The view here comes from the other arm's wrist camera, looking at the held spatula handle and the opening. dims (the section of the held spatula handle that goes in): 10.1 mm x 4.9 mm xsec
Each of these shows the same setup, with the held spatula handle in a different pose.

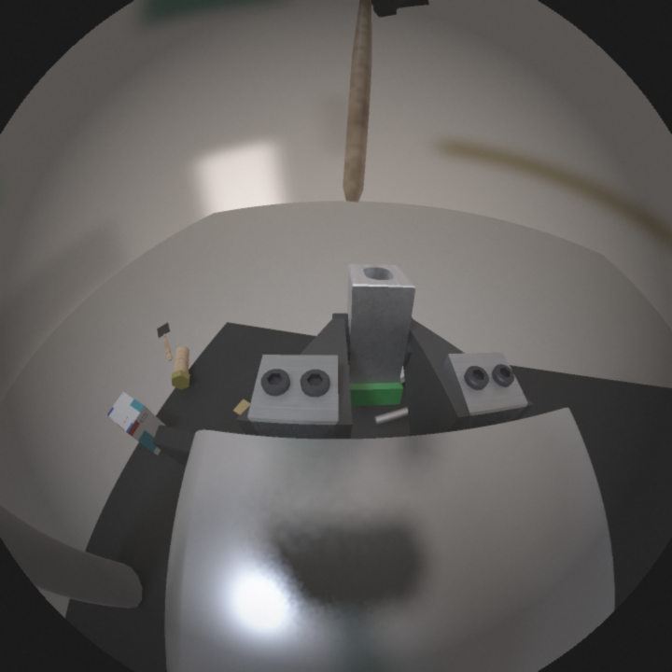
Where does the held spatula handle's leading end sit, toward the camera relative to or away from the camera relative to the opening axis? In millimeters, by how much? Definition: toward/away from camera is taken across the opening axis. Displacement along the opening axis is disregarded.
toward, 3 mm

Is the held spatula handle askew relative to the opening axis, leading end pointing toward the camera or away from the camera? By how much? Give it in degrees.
toward, 0.5 degrees

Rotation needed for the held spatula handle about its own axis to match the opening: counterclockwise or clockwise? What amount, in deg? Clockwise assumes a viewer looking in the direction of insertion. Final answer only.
counterclockwise, 15.3 degrees
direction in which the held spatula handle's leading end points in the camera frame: [-0.06, 0.85, 0.52]

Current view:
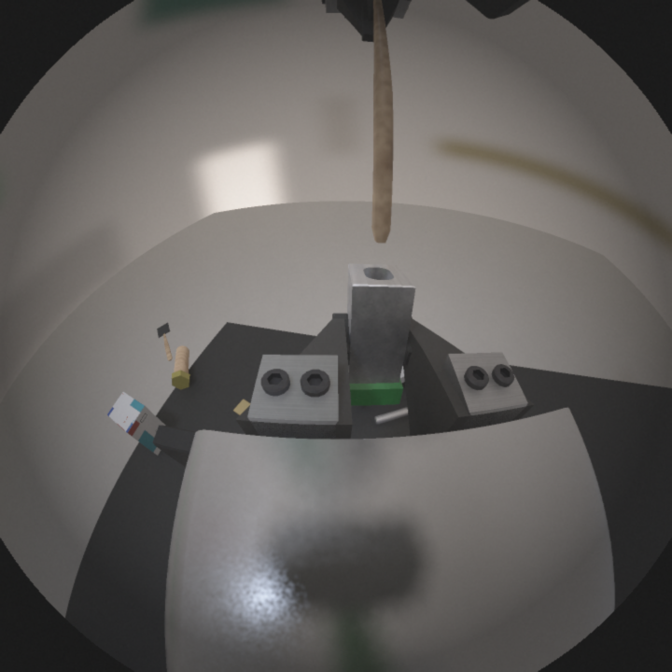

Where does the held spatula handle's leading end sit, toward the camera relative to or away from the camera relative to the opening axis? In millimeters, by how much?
0 mm

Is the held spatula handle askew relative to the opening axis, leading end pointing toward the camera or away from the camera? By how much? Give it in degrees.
0.0 degrees

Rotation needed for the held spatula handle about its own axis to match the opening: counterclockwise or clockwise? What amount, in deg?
0.0 degrees
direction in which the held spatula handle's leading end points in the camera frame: [0.00, 0.85, 0.52]

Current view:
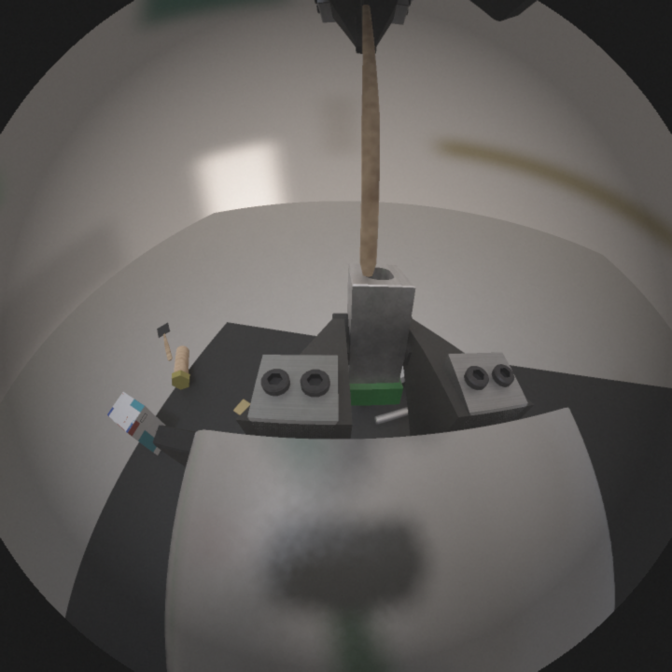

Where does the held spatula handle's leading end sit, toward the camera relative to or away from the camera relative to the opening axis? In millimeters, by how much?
toward, 3 mm

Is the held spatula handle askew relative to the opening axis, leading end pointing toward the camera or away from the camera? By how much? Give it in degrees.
away, 0.1 degrees

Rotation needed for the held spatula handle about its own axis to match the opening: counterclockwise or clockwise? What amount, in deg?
counterclockwise, 4.6 degrees
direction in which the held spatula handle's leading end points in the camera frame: [0.00, 0.85, 0.52]
